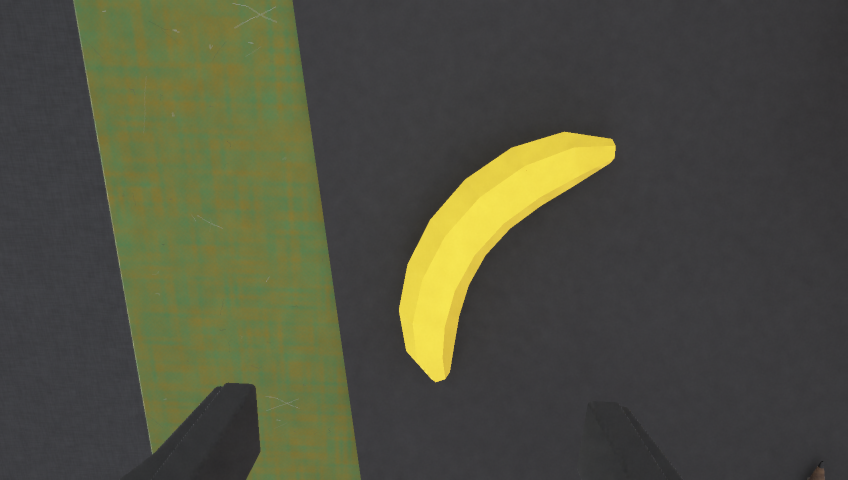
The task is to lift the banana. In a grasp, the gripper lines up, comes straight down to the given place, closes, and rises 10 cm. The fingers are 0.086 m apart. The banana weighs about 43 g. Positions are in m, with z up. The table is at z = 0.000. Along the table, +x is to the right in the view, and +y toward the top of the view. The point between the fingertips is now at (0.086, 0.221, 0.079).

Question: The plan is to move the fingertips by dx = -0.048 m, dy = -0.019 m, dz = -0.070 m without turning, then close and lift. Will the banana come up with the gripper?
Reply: No

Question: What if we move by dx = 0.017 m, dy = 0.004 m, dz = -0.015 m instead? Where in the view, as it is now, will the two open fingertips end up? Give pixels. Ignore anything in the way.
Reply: (332, 375) and (622, 390)

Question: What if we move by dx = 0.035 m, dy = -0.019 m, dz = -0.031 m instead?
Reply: (401, 408) and (650, 420)

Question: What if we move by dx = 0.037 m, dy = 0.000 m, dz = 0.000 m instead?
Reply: (396, 421) and (722, 437)
